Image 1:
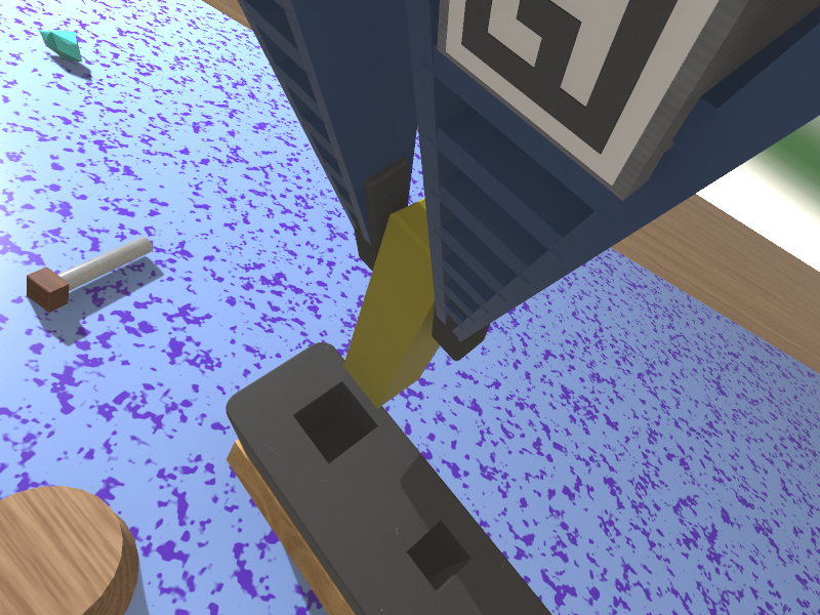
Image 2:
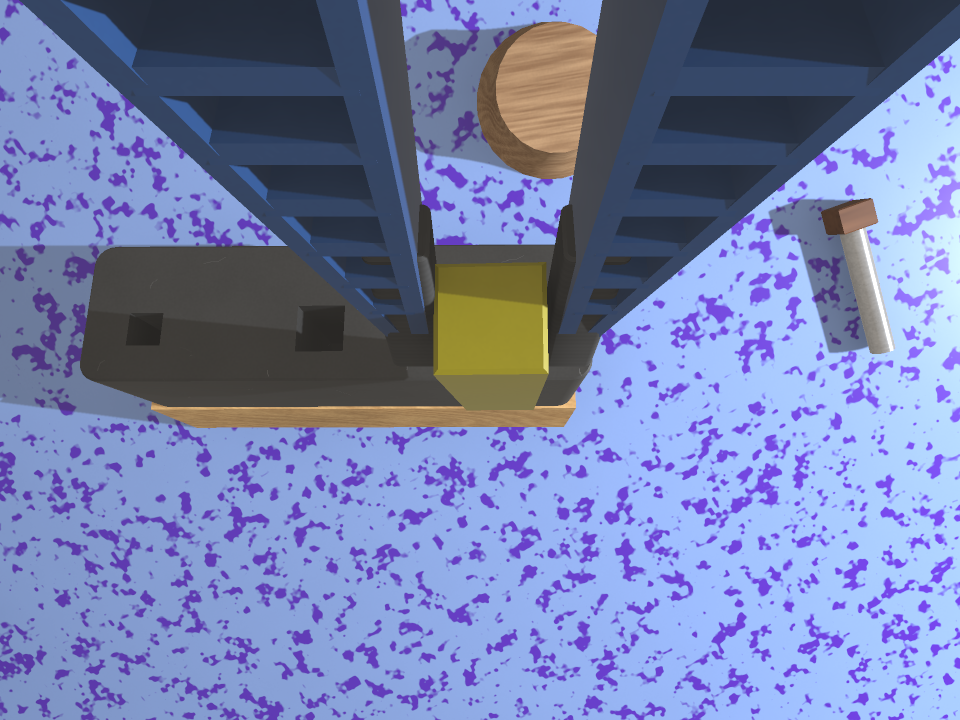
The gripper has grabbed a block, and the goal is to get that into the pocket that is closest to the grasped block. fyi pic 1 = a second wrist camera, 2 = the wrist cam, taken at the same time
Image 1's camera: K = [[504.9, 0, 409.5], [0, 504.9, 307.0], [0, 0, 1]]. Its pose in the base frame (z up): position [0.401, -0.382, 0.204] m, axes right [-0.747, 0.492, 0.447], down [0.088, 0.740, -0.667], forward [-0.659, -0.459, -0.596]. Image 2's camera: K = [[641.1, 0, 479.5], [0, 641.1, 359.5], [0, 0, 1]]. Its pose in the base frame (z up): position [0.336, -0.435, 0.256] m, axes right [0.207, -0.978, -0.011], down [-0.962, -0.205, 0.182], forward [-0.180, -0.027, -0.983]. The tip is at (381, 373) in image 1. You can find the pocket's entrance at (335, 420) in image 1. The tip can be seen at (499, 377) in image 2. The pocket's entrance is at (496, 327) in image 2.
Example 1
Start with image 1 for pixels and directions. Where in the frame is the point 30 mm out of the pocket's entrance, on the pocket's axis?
(338, 387)

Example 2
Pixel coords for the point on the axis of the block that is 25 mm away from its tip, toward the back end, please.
(398, 337)

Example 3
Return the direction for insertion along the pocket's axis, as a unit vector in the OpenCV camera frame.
[-0.15, 0.51, 0.85]

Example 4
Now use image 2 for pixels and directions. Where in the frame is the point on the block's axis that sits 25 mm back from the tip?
(497, 363)

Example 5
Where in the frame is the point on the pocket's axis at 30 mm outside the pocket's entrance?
(498, 292)

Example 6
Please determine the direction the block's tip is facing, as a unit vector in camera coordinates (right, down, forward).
[0.05, 0.15, 0.99]

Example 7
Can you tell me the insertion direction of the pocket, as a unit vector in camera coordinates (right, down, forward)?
[0.01, 0.24, 0.97]

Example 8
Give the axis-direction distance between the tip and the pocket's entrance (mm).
13.5

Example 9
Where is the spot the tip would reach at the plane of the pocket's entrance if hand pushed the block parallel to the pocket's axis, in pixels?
(499, 387)

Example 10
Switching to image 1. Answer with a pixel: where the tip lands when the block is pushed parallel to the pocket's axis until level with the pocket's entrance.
(377, 388)

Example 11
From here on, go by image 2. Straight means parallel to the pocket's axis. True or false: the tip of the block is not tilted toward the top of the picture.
False

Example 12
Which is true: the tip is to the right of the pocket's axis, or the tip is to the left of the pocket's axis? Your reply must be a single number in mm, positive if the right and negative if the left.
+0.5

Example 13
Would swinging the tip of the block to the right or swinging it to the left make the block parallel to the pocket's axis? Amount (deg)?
2° left

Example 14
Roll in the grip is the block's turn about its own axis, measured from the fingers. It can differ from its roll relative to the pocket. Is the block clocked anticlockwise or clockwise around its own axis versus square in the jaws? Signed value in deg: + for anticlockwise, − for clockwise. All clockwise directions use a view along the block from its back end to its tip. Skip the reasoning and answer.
0

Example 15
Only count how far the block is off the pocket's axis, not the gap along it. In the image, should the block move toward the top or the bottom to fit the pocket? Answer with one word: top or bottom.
top

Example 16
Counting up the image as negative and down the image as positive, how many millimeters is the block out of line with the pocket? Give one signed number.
+18.0 mm

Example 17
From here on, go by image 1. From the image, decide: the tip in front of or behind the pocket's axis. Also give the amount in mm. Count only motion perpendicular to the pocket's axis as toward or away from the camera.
13.4 mm behind
